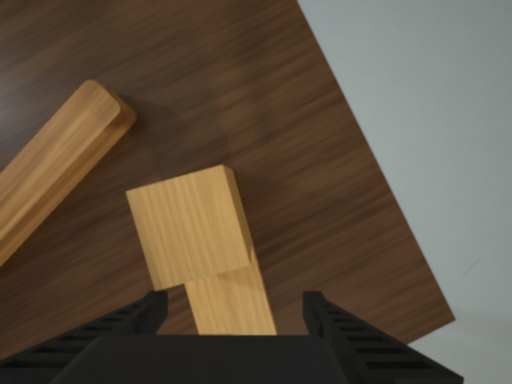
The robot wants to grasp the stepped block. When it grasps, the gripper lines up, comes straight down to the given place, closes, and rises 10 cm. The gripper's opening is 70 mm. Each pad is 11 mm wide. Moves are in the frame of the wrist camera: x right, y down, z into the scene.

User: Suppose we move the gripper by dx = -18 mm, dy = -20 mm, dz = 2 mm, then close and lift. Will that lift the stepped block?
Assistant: Yes.

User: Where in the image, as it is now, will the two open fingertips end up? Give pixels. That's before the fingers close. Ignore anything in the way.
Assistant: (134, 263) and (266, 263)

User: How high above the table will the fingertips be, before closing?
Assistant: 51 mm

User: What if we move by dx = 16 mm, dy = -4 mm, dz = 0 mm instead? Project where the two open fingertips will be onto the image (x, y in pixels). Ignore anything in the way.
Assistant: (198, 296) and (332, 296)

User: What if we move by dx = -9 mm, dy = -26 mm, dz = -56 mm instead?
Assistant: (79, 294) and (305, 295)
